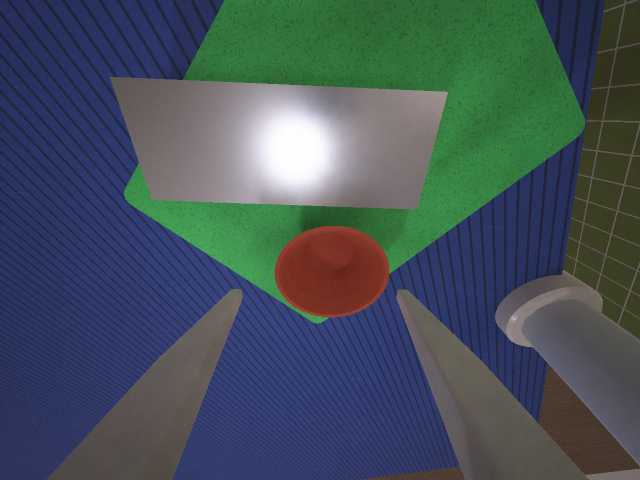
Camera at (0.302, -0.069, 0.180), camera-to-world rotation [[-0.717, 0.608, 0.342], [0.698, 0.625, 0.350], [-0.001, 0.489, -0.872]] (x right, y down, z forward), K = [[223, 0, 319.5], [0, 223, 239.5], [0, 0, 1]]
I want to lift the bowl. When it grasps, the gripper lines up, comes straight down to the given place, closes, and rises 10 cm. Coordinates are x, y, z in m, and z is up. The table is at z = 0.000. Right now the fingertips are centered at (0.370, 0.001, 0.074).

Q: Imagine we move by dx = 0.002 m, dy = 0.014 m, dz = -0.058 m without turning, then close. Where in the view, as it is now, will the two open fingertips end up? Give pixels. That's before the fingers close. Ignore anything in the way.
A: (274, 256) and (385, 257)

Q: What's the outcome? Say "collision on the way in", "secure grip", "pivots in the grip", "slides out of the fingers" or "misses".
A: secure grip
